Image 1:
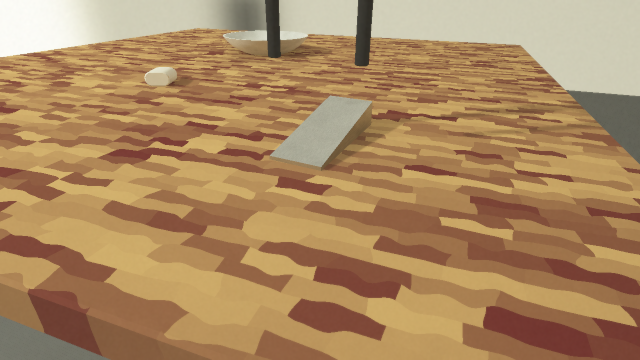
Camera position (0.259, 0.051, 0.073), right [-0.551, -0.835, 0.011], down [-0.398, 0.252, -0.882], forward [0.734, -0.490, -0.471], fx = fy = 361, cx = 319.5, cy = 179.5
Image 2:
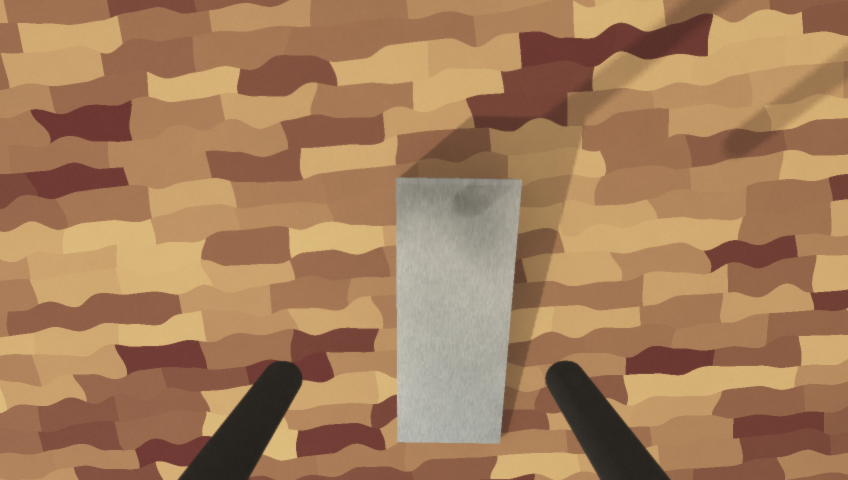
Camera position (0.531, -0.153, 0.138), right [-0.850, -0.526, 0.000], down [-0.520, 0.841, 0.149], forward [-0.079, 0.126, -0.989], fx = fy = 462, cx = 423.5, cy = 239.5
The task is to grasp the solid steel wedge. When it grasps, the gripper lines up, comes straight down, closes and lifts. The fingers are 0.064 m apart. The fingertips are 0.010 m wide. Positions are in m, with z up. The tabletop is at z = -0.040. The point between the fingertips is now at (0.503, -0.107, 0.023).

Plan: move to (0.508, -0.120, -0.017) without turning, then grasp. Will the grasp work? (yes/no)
no

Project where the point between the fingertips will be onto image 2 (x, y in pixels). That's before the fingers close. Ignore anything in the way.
(431, 287)

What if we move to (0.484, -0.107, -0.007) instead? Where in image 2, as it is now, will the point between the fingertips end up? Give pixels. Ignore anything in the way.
(472, 365)

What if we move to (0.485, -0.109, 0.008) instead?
(478, 377)

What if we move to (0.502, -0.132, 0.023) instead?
(476, 300)

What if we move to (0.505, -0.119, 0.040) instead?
(445, 361)
